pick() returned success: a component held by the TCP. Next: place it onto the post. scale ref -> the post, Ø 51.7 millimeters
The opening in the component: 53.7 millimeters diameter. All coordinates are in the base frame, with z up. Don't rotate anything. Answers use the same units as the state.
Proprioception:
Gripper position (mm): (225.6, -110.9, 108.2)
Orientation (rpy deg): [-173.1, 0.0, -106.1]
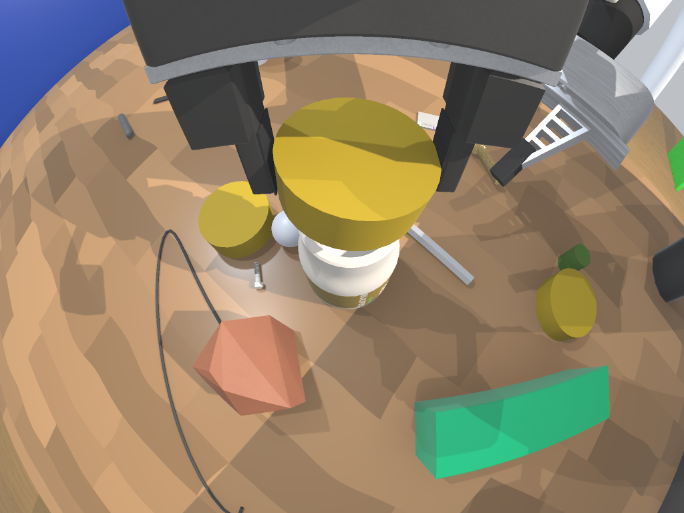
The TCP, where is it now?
(225.6, -110.9, 108.2)
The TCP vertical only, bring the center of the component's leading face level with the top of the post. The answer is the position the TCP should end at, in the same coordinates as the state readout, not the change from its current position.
(225.6, -110.9, 80.0)
